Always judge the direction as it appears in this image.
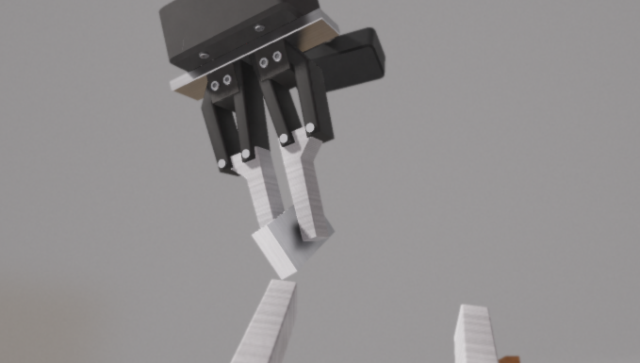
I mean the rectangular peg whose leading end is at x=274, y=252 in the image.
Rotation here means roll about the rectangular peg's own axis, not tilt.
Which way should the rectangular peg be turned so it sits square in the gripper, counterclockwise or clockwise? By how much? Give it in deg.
12° clockwise
